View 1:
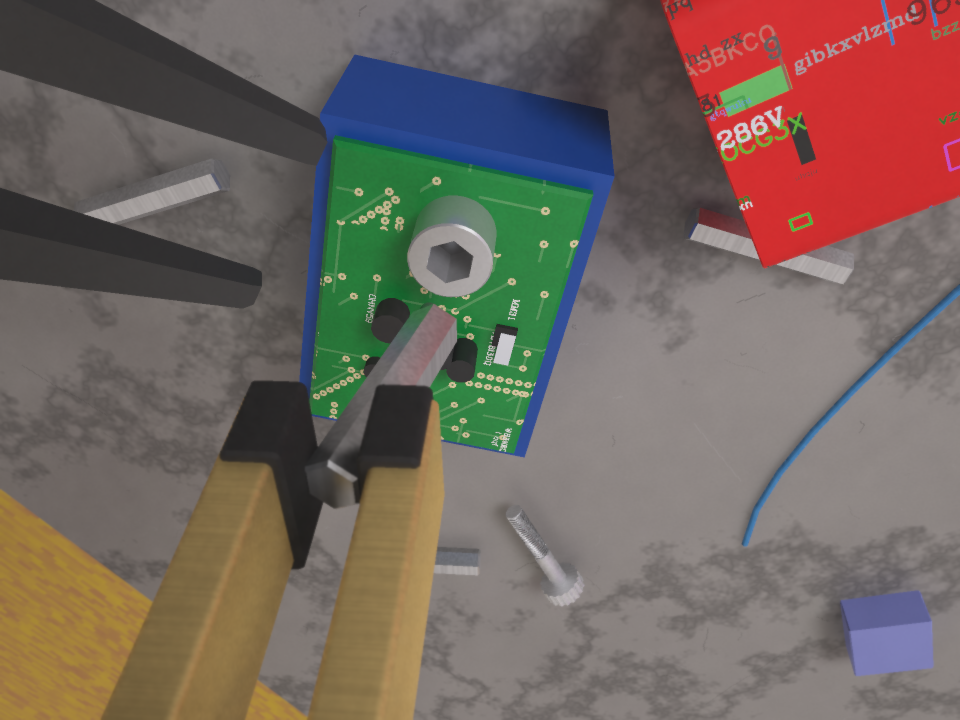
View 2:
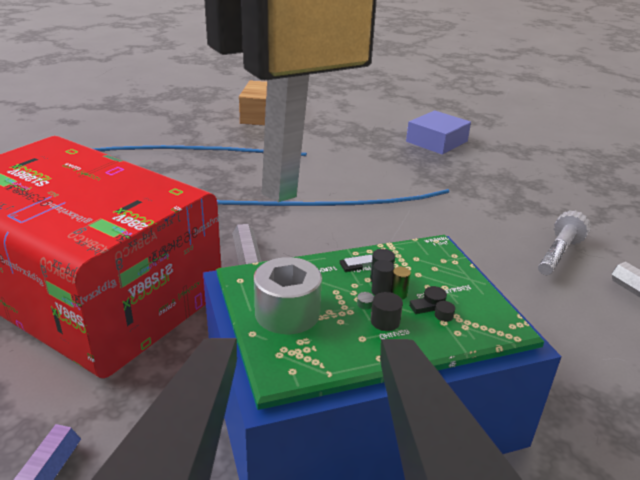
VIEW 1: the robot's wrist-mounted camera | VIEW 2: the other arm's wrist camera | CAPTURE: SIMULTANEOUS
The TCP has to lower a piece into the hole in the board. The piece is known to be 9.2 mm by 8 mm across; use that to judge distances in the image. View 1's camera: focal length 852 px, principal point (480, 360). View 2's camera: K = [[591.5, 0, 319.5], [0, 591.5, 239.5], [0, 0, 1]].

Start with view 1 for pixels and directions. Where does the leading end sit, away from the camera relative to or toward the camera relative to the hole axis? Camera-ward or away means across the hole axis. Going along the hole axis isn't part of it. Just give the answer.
Toward
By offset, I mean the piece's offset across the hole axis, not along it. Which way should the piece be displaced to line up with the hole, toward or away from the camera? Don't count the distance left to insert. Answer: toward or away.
away
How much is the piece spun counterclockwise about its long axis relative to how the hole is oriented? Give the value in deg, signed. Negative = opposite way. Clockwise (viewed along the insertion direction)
12
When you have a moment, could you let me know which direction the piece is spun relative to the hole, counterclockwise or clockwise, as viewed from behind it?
Counterclockwise
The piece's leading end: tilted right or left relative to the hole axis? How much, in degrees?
13 deg right
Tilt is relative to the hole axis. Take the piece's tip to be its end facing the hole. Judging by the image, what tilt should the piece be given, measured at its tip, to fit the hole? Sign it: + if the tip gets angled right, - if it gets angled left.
-13°
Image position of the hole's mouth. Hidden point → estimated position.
(449, 262)
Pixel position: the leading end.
(436, 324)
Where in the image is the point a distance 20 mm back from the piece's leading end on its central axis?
(393, 391)
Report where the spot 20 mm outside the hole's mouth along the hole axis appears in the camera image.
(438, 320)
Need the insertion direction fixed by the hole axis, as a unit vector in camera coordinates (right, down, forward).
[0.08, -0.61, 0.79]
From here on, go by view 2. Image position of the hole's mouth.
(288, 275)
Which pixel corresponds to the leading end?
(279, 190)
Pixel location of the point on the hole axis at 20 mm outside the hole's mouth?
(288, 206)
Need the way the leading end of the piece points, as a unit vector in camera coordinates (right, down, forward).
[-0.11, 0.71, 0.70]
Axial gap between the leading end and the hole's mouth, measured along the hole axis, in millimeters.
24 mm
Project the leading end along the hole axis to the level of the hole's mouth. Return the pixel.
(279, 277)
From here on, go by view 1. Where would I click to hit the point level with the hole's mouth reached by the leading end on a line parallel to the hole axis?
(450, 252)
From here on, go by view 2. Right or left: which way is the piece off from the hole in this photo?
It's off to the left.
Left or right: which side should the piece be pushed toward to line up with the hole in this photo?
right
